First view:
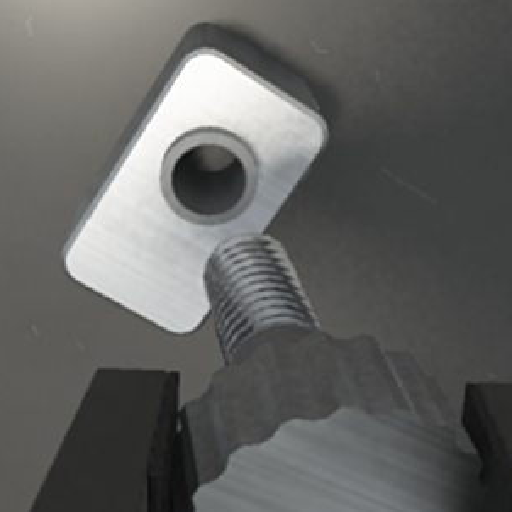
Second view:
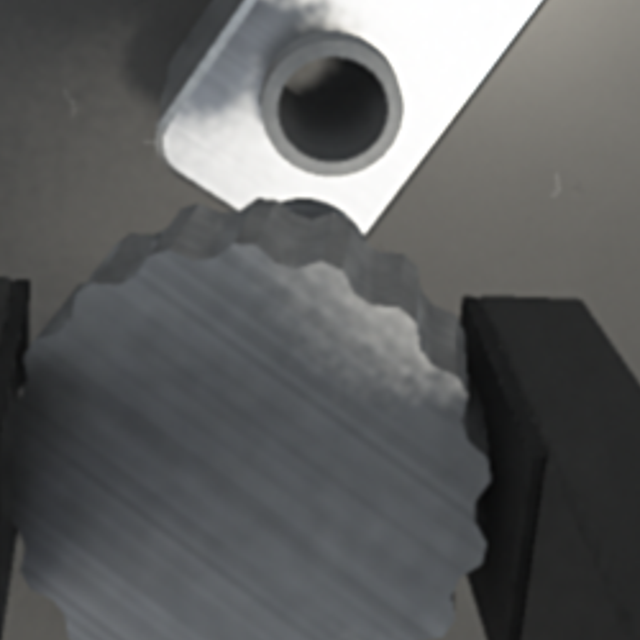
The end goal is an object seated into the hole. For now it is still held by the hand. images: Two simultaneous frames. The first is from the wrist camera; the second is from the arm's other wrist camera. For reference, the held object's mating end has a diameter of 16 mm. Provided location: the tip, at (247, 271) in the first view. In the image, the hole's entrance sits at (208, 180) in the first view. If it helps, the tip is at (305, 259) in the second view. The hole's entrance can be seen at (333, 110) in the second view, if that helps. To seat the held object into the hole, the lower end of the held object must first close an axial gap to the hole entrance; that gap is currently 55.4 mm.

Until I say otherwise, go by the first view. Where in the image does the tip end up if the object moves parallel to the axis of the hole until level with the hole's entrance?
(238, 173)

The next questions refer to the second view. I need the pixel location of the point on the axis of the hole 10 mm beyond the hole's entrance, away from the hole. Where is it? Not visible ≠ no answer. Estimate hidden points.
(337, 130)

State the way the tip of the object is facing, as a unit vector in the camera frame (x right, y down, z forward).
[0.17, -0.13, 0.98]

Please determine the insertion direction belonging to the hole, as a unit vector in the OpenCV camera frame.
[0.04, -0.25, 0.97]

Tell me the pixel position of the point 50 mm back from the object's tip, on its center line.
(256, 421)

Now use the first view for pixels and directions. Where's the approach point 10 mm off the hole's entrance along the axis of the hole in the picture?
(208, 194)

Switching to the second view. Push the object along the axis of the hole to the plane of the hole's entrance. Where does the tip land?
(289, 118)

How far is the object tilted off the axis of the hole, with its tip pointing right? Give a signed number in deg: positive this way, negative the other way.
6

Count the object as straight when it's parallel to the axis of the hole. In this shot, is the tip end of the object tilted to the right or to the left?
It's tilted to the right.

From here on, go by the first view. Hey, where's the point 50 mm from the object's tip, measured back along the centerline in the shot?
(312, 464)

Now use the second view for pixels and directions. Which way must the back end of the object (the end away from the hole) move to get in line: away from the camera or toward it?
Away from the camera

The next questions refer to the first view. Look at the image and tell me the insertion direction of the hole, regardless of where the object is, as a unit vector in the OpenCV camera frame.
[-0.07, -0.34, 0.94]

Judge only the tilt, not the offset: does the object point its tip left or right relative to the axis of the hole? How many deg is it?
left, 7°

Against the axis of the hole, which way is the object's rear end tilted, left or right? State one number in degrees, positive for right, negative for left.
7
